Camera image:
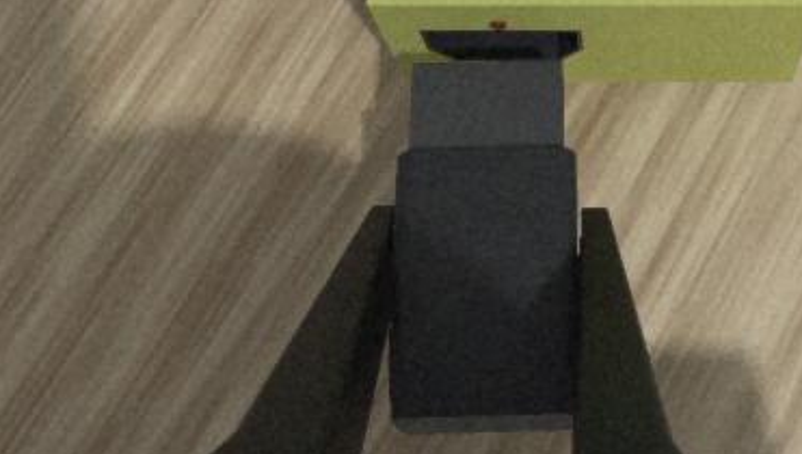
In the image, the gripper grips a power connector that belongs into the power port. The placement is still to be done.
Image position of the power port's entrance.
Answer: [504, 45]
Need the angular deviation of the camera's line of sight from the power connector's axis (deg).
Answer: 67°
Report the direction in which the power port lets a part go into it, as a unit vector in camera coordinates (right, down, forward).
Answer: [0.00, -0.95, 0.32]
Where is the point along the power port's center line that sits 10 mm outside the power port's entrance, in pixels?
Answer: [501, 127]
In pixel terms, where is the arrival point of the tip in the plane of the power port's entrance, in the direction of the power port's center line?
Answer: [491, 45]
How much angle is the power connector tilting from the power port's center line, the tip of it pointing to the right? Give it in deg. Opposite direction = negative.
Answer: -1
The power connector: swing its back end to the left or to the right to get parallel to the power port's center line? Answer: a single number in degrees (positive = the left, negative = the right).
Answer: 1
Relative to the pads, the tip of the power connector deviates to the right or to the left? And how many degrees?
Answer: Left, 2°
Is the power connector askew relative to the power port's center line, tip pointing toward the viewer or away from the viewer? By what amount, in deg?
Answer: Away, 5°
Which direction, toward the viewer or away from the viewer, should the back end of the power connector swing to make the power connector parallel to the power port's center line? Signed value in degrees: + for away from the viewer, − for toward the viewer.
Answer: 5
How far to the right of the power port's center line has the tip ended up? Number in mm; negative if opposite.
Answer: -1.5
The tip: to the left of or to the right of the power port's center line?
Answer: Left
